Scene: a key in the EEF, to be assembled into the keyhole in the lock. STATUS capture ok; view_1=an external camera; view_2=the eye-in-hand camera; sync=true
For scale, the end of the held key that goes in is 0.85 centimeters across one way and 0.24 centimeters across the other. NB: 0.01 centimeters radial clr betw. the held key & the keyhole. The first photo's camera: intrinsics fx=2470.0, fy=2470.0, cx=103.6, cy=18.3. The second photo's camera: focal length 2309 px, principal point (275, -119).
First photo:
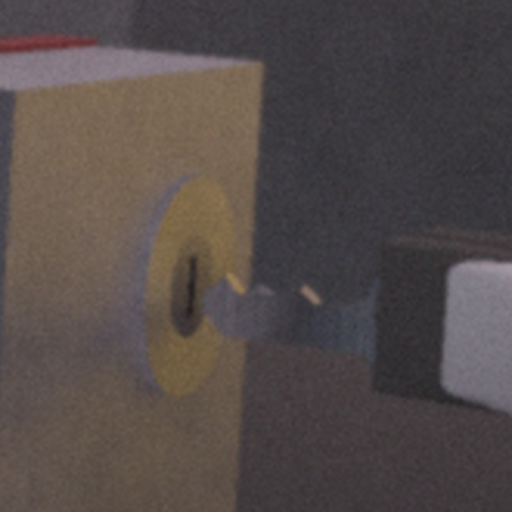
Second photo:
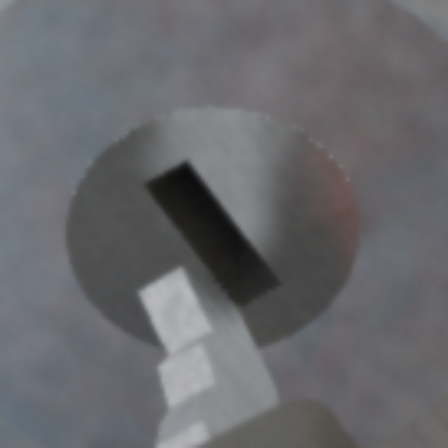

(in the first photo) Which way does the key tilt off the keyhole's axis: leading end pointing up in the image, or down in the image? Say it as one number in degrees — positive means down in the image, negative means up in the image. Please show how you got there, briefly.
Leading end at (206, 301)
20 mm back along its center line: (344, 318)
If it were straight, that would be at (341, 320)
The difference has a component of 1.9 px up in the image
At about 7.42 px/mm, that's 1.9 / 7.42 = 0.3 mm
Its back end leans asin(0.3 / 20) = 1° that way, so its leading end points down in the image
Answer: 1

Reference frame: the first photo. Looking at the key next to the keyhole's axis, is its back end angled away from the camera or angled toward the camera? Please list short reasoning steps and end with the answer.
Leading end at (206, 301)
20 mm back along its center line: (344, 318)
If it were straight, that would be at (341, 320)
The difference has a component of 2.5 px away from the camera
At about 2.49 px/mm, that's 2.5 / 2.49 = 1.0 mm
Its back end leans asin(1.0 / 20) = 3° that way, so its leading end points toward the camera
Answer: away

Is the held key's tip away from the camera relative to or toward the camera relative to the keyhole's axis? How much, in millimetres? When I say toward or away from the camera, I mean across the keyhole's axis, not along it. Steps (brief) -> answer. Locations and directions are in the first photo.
The first photo: leading end at (206, 301), keyhole at (191, 286)
The second photo: leading end at (204, 306), keyhole at (213, 234)
Let g be the gap along the axis, d the offset away from the first photo's camera, and s the offset downward in the first photo
s ≈ 1.7 mm
In the first photo it looks 2.3 mm out along the axis: 0.92 g + 0.39 d = 2.3
In the second photo it looks -0.5 mm across the axis (right is positive): 0.94 d + 0.35 s = -0.5
Solving: g = 3.0 mm, d = -1.2 mm
Answer: 1.2 mm toward

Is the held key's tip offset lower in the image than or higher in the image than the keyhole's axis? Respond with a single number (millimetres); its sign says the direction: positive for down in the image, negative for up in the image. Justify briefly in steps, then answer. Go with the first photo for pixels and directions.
Leading end at (206, 301), keyhole at (191, 286)
Gap along the axis ≈ 3.0 mm
Pushed straight in, it lands at (186, 298)
Its miss has a component of 12.6 px down in the image
Scale that way ≈ 7.2 px/mm
Offset = 12.6 / 7.2 = 1.8 mm
Answer: 1.8
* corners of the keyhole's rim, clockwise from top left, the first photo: (189, 256), (197, 254), (193, 316), (185, 318)
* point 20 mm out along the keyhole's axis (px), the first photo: (325, 304)
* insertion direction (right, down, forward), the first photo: [-0.90, -0.08, 0.44]
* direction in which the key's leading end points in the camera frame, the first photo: [-0.92, -0.07, 0.39]
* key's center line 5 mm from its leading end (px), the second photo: (210, 366)
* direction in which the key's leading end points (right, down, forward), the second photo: [-0.09, -0.39, 0.92]
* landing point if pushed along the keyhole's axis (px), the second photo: (203, 270)

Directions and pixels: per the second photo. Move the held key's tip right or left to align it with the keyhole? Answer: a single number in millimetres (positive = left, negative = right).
-0.5
